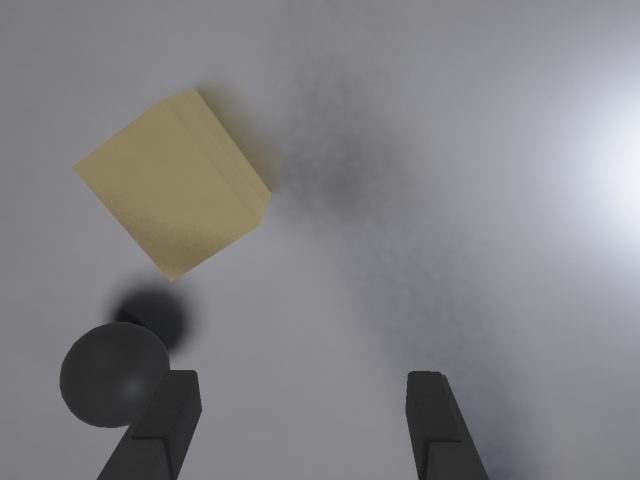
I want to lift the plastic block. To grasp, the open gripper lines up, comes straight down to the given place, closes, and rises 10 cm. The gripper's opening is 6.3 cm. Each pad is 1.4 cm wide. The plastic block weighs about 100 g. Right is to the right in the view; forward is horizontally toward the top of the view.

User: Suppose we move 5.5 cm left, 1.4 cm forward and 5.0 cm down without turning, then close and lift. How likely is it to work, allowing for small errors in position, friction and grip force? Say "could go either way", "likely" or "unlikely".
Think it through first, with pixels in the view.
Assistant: Open fingertips: (91, 276) and (249, 276)
Their height above the table: 5.0 cm
Way in: clear.
Between the pads: nothing. They close 0.6 cm short of it.
Answer: unlikely

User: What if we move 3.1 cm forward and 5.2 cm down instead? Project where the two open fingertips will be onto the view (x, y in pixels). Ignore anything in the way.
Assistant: (228, 236) and (392, 235)

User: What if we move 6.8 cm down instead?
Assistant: (240, 288) and (384, 288)

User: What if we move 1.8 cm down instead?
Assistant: (213, 356) and (398, 357)

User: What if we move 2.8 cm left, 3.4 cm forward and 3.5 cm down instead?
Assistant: (136, 244) and (316, 243)
